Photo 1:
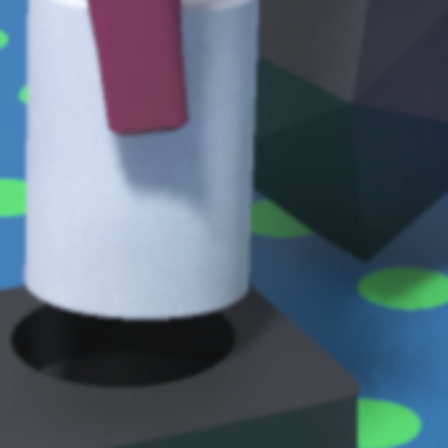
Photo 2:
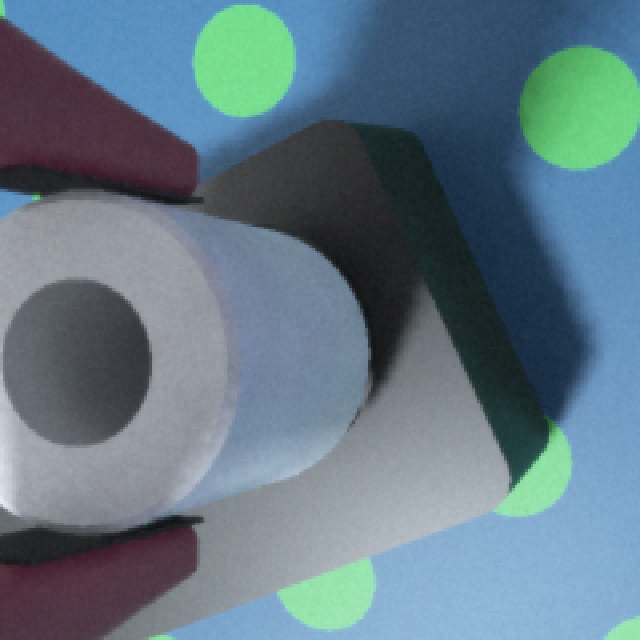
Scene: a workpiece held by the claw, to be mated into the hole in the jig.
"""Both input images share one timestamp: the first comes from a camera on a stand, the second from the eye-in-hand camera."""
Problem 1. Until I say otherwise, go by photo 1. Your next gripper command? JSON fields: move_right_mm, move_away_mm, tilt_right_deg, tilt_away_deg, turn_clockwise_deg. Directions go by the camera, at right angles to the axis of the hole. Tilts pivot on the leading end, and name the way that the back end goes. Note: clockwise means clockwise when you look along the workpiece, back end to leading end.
{"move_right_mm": -2.3, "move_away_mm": 0.0, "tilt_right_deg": -2, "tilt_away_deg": -7, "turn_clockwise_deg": 0}
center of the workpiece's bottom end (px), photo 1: (137,282)
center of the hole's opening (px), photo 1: (123,337)
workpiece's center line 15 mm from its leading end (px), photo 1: (139,190)
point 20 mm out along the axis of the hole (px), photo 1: (121,221)
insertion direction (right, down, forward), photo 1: [-0.01, 0.88, 0.48]
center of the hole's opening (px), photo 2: (256,347)
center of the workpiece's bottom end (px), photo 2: (245,356)
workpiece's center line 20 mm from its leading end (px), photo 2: (186,358)
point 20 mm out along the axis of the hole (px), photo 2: (198,367)
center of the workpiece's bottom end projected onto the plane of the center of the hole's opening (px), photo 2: (271,347)
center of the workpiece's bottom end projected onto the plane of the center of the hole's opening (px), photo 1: (137,337)
